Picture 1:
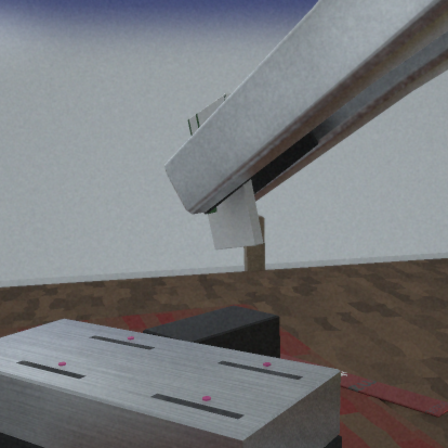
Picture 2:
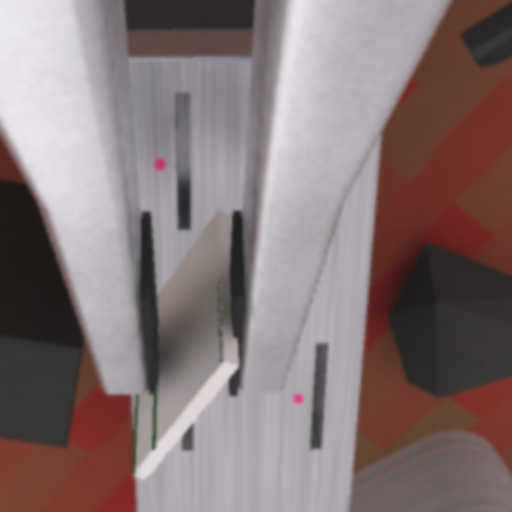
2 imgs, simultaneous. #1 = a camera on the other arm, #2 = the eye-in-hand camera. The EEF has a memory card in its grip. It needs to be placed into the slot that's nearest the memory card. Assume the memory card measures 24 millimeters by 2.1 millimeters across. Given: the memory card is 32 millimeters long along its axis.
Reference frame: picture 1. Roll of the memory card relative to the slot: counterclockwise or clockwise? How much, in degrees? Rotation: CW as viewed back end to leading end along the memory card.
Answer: clockwise, 30°
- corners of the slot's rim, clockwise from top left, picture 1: (216, 363), (222, 360), (303, 376), (298, 379)
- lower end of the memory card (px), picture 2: (182, 270)
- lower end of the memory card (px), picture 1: (237, 247)
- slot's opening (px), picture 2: (183, 163)
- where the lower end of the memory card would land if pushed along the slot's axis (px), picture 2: (183, 192)

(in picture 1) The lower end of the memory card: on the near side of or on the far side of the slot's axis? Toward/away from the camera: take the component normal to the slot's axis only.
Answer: far side

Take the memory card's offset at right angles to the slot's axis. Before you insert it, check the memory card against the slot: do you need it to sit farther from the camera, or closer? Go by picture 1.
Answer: Closer

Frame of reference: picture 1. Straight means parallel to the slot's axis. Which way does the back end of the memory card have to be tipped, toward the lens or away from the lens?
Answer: Toward the lens

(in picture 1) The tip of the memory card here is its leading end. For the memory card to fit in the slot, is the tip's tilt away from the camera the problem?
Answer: No
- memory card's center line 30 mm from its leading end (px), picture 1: (211, 115)
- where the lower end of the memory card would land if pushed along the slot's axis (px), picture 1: (242, 366)
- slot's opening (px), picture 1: (258, 369)

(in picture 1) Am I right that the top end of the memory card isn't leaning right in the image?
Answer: Yes

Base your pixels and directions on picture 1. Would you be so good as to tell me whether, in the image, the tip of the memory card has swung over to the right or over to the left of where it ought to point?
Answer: It has swung 10° over to the right.

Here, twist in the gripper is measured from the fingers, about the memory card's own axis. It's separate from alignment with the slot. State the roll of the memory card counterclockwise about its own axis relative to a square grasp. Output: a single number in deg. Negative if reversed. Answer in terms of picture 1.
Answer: -30
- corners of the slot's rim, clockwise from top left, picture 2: (175, 92), (189, 92), (191, 230), (177, 230)
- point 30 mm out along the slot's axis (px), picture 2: (183, 237)
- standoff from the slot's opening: 0.0303 m
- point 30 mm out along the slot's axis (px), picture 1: (255, 250)
